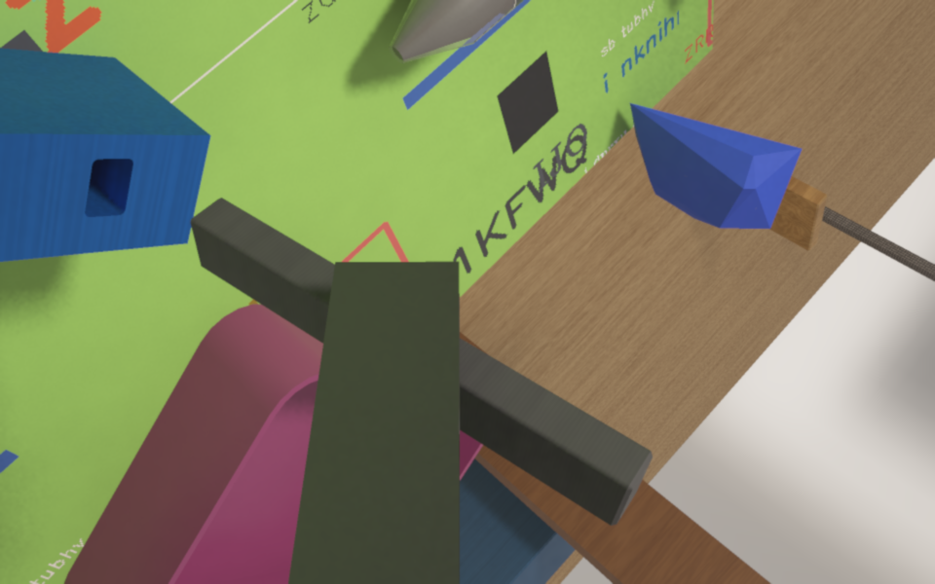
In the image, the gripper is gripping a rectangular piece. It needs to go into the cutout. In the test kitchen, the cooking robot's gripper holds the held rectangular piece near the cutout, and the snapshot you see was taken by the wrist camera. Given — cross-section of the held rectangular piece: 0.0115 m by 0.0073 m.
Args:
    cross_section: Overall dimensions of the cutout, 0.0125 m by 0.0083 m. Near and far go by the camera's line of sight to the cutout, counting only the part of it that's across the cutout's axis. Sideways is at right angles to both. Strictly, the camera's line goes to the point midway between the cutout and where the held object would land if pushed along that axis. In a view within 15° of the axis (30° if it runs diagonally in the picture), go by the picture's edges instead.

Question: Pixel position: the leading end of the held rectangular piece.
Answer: (209, 231)
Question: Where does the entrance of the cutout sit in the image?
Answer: (109, 187)
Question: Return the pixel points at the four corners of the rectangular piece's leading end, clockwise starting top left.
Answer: (190, 219), (218, 198), (227, 242), (201, 262)
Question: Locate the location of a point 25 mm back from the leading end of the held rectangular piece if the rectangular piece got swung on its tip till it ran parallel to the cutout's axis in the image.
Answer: (296, 311)
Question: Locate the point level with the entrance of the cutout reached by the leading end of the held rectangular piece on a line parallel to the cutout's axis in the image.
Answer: (110, 140)
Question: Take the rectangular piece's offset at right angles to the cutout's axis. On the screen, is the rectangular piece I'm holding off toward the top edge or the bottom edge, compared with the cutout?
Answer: top
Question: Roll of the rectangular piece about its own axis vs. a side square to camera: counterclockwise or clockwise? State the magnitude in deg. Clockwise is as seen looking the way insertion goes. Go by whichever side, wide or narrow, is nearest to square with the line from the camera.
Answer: 31.1 deg clockwise
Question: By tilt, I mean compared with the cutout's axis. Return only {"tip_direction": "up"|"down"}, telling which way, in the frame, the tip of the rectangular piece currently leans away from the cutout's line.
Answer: {"tip_direction": "down"}
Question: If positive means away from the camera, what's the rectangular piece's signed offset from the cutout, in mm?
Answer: -8 mm
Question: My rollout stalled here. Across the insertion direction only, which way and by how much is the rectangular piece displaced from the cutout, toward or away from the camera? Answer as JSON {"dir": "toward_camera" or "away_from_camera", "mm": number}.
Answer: {"dir": "toward_camera", "mm": 8}
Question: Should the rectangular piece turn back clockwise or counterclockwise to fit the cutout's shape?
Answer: clockwise
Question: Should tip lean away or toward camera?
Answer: away
